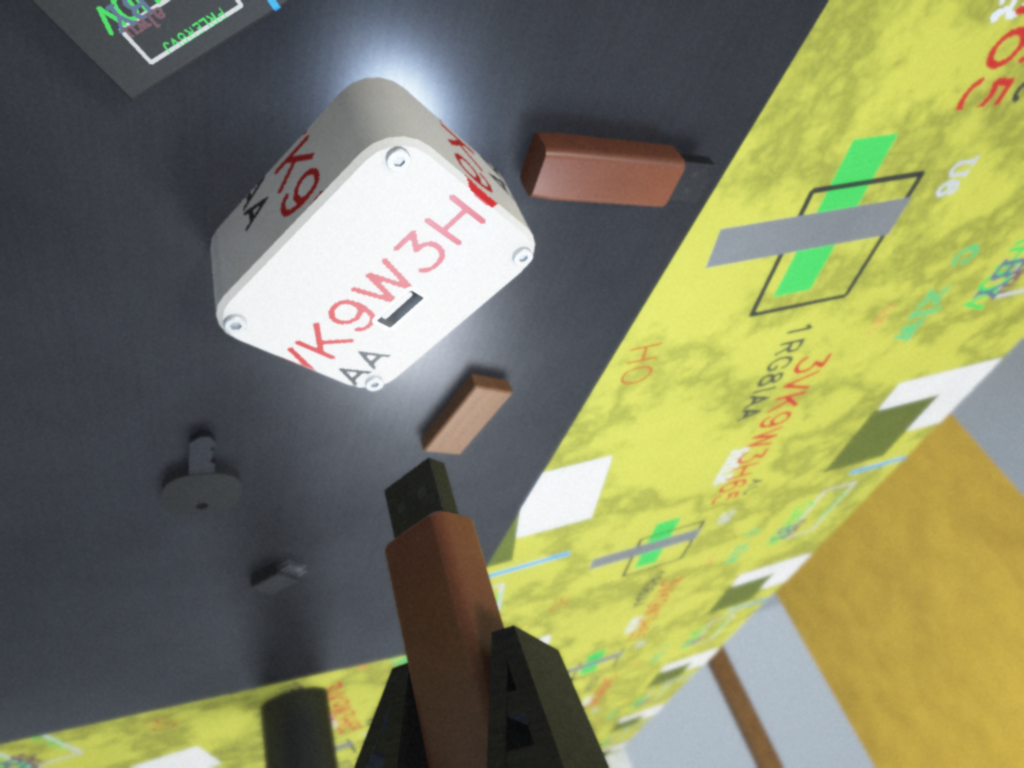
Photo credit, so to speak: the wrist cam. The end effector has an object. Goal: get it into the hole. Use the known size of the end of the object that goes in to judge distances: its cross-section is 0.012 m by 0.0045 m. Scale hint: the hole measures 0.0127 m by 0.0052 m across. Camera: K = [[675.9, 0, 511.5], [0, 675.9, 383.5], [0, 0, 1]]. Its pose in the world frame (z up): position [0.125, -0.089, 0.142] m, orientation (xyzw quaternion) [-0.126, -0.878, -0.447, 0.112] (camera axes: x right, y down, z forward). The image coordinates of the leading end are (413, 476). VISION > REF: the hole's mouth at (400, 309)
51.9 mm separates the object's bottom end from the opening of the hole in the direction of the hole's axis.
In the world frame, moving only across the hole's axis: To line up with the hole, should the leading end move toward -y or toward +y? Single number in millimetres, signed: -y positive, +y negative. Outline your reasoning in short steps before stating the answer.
Move to the right ≈ 7.0 mm, along [-1.00, 0.08, 0.00]
Move further from the camera ≈ 9.9 mm, along [0.08, 1.00, 0.00]
y: 7.0 × 0.08 + 9.9 × 1.0 = 10.5 mm
Answer: -10.5
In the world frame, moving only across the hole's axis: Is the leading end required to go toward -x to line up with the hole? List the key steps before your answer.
Move to the right ≈ 7.0 mm, along [-1.00, 0.08, 0.00]
Move further from the camera ≈ 9.9 mm, along [0.08, 1.00, 0.00]
x: 7.0 × -1.0 + 9.9 × 0.08 = -6.2 mm
Answer: Yes
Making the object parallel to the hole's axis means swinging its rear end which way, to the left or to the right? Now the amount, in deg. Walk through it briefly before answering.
Leading end at (413, 476)
30 mm back along its center line: (453, 632)
If it were straight, that would be at (456, 631)
The difference has a component of 3.1 px to the left
At about 6.33 px/mm, that's 3.1 / 6.33 = 0.5 mm
Its rear end leans asin(0.5 / 30) = 1° that way, so its leading end points to the right
Answer: 1° right
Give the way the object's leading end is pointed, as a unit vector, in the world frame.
[-0.02, 0.01, -1.00]
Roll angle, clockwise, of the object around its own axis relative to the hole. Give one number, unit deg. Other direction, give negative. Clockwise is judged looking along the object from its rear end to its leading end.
0
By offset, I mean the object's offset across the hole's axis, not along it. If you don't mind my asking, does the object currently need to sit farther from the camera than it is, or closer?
farther
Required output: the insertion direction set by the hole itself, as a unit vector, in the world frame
[0.00, 0.00, -1.00]
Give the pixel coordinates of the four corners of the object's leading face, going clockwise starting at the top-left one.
(383, 489), (428, 456), (444, 462), (400, 494)
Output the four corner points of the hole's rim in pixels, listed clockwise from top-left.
(375, 320), (410, 288), (425, 297), (390, 328)
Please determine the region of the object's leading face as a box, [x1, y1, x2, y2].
[383, 456, 444, 494]
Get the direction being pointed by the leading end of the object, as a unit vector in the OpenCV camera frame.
[-0.29, -0.76, 0.58]
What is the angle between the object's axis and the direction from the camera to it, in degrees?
59
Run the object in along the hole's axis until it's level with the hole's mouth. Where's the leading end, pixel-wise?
(362, 288)
